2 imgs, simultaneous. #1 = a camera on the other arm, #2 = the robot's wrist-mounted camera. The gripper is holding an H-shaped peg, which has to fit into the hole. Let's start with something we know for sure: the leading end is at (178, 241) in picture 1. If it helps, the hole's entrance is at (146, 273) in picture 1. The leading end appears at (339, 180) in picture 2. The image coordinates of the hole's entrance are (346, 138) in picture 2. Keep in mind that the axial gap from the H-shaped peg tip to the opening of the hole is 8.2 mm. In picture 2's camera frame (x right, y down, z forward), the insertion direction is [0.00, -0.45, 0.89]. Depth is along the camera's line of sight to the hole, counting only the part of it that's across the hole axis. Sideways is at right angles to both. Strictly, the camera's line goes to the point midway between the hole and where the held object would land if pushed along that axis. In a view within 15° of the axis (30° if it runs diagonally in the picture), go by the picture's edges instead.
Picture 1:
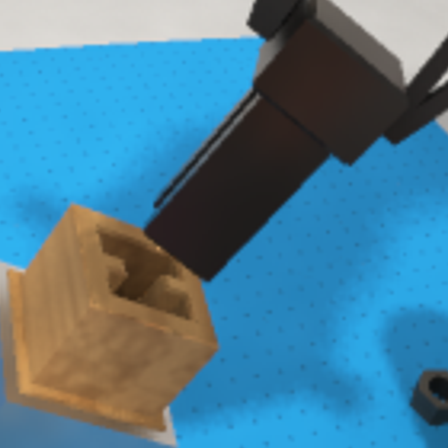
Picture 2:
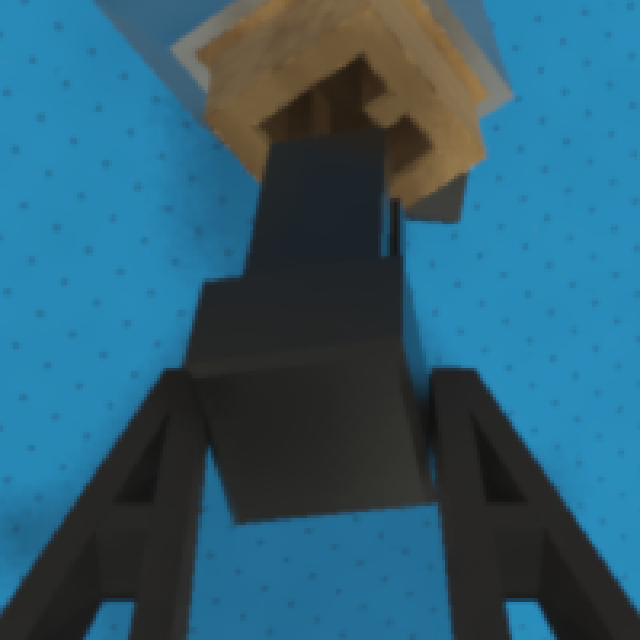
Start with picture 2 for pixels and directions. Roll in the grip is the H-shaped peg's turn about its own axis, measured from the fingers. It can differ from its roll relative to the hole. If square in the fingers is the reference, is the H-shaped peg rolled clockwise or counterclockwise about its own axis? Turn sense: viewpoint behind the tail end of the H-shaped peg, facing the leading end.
counterclockwise
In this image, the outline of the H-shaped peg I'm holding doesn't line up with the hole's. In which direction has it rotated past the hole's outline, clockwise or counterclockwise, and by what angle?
Clockwise, 25°.
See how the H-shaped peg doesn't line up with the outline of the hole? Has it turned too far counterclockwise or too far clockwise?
clockwise
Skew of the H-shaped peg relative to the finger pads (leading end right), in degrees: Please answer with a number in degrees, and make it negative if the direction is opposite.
4
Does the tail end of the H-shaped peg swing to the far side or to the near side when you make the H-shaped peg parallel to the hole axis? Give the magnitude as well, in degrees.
3 degrees to the near side
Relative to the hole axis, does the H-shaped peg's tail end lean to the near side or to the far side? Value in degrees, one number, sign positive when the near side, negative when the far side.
-3
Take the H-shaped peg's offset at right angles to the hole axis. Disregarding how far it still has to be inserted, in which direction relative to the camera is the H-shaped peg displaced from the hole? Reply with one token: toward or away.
away
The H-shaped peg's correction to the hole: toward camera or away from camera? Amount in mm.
Toward camera, 2 mm.
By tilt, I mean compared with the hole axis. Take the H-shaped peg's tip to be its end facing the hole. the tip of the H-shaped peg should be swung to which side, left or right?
left
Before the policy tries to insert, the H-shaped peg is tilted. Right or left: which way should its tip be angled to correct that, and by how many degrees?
Left, 4 degrees
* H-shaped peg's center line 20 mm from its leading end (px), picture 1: (251, 162)
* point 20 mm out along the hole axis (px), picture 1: (208, 193)
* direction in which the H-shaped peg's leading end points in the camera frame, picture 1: [-0.51, 0.63, 0.58]
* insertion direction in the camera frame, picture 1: [-0.44, 0.65, 0.62]
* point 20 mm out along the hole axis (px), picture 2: (349, 213)
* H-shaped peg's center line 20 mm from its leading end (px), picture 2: (330, 271)
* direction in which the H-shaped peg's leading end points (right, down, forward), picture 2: [0.06, -0.49, 0.87]
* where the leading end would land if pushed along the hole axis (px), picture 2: (338, 151)
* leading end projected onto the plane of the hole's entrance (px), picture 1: (153, 272)
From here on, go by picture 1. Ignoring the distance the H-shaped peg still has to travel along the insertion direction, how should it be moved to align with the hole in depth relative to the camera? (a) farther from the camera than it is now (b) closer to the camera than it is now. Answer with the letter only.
b
